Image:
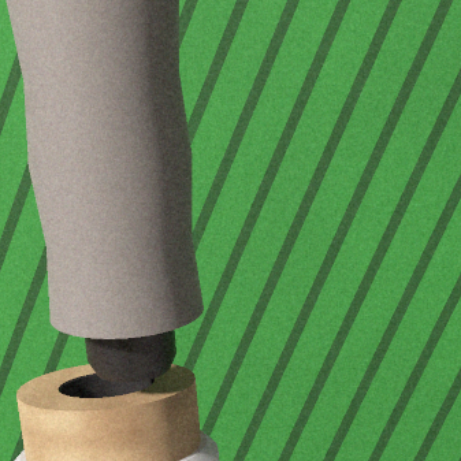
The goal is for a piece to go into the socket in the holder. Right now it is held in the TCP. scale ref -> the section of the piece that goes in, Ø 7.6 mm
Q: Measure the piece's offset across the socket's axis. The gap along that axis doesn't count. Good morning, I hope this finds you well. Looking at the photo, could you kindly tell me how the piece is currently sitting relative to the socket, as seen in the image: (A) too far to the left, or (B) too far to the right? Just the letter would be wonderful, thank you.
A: B
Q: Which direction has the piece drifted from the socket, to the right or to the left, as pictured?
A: It has drifted to the right.
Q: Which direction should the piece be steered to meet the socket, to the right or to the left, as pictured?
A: It should be steered to the left.
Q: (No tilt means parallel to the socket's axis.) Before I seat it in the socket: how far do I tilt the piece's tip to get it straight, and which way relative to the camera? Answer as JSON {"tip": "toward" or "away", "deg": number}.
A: {"tip": "toward", "deg": 6}
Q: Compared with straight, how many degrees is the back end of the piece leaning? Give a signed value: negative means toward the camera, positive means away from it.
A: -6°
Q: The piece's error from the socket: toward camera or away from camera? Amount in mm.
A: Toward camera, 4.0 mm.
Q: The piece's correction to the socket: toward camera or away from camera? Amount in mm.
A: Away from camera, 4.0 mm.
